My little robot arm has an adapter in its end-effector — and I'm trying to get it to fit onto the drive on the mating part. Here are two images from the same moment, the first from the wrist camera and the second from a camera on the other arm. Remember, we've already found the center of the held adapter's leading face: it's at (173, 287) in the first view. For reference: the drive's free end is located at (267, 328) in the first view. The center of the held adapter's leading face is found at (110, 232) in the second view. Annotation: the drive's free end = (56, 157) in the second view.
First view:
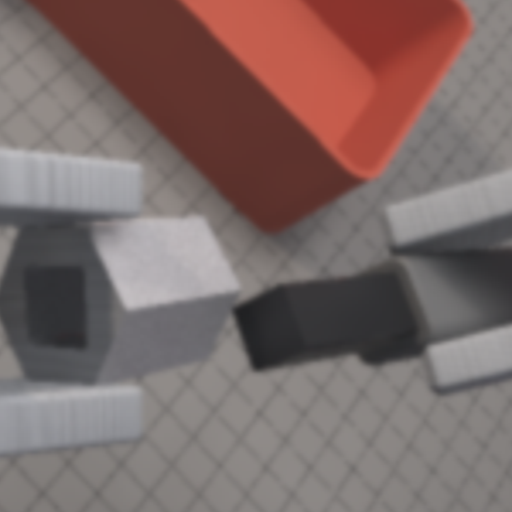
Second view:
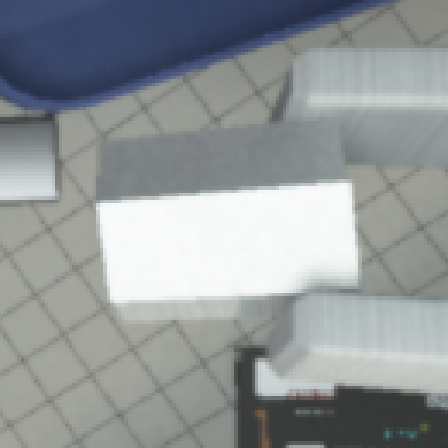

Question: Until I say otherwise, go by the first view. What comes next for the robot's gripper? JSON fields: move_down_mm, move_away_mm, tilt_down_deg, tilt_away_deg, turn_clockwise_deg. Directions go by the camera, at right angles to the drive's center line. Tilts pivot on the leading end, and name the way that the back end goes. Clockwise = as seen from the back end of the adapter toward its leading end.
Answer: {"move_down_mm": 6.9, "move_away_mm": -10.9, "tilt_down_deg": -2, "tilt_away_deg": 7, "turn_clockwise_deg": -24}
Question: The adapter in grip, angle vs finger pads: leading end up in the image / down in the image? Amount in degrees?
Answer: up, 6°
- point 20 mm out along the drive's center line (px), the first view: (161, 344)
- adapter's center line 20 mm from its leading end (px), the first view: (77, 303)
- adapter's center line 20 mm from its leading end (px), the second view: (303, 218)
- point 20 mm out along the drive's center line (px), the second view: (256, 148)
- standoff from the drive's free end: 5 mm
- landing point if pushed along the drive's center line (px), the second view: (64, 233)
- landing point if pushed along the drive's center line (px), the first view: (199, 285)
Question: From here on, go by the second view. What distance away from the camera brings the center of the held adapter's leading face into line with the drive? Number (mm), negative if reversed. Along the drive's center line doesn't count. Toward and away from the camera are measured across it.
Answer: -9
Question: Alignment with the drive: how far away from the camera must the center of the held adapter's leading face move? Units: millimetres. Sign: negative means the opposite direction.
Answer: -9
